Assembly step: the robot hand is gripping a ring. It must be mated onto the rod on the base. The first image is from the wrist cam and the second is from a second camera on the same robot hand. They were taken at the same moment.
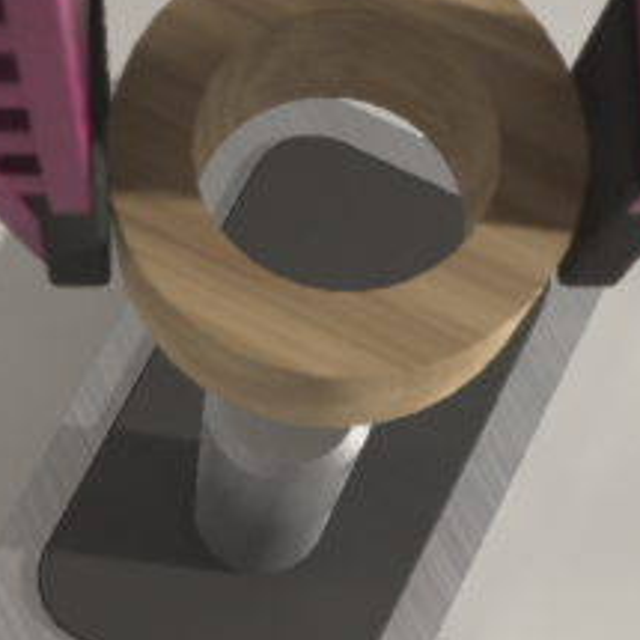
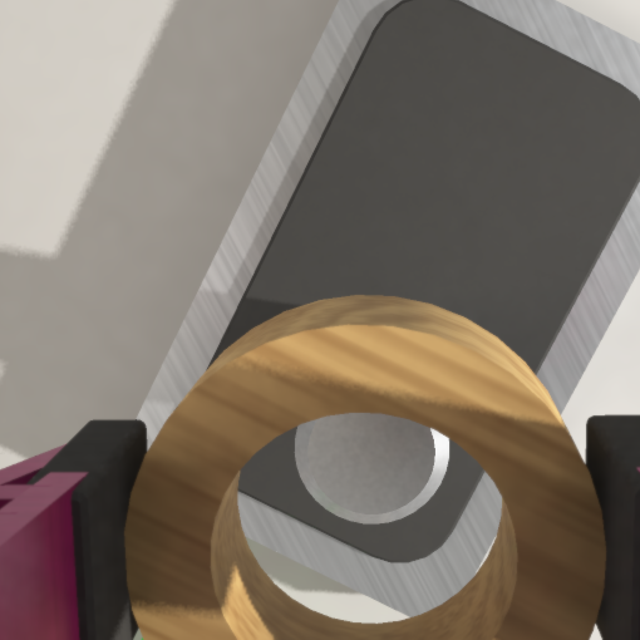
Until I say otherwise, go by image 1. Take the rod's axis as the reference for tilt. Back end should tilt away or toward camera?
away
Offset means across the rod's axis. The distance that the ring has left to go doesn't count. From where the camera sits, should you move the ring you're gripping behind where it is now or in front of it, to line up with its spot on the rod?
In front
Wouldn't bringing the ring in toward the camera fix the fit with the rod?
Yes
